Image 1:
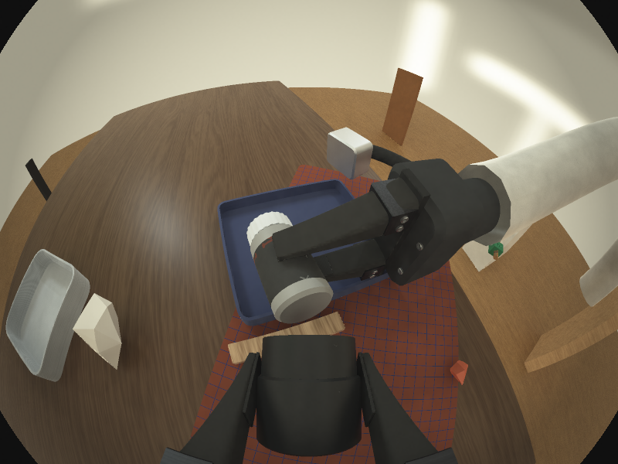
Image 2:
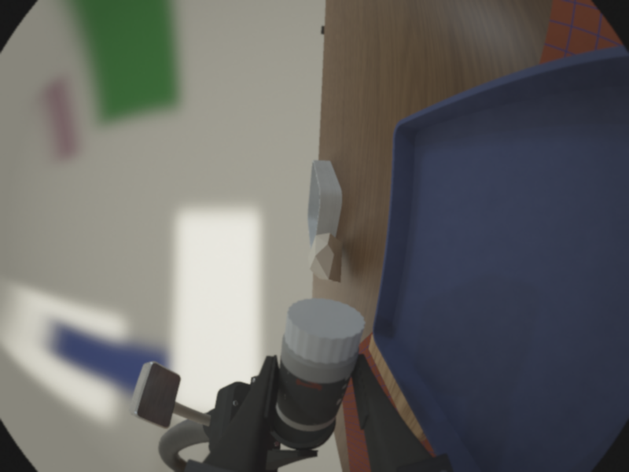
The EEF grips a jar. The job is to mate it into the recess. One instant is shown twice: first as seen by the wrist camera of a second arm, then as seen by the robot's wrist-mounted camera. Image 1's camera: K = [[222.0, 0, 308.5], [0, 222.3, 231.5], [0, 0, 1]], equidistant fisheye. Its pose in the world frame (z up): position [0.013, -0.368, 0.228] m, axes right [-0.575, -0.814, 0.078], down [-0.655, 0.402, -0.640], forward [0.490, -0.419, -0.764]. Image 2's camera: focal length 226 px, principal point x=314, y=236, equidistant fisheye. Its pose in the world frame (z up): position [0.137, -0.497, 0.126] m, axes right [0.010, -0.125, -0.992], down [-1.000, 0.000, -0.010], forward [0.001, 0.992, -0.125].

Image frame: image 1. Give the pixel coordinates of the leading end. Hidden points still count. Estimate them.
x=306, y=309

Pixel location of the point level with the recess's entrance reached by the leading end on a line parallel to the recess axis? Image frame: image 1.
x=306, y=342

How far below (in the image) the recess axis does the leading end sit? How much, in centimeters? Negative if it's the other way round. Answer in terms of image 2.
-0.14

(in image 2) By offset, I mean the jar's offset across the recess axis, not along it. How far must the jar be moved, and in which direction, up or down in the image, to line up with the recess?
1.4 mm down

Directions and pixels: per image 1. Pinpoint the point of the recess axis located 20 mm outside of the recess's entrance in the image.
x=308, y=302

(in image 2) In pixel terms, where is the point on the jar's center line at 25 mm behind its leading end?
x=313, y=380

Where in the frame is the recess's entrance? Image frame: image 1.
x=308, y=341

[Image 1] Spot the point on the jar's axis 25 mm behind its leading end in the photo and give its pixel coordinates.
x=289, y=273

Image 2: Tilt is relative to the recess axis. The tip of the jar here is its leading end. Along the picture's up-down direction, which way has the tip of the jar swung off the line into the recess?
Downward

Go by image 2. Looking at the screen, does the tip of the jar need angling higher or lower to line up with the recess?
Higher

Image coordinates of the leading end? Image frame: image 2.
x=306, y=408

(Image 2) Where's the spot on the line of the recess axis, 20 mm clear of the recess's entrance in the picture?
x=297, y=410

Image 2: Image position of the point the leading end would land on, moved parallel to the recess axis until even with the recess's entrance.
x=307, y=413

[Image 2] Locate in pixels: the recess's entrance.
x=300, y=415

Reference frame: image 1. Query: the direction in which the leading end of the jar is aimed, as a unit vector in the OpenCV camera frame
[0.41, 0.65, -0.64]
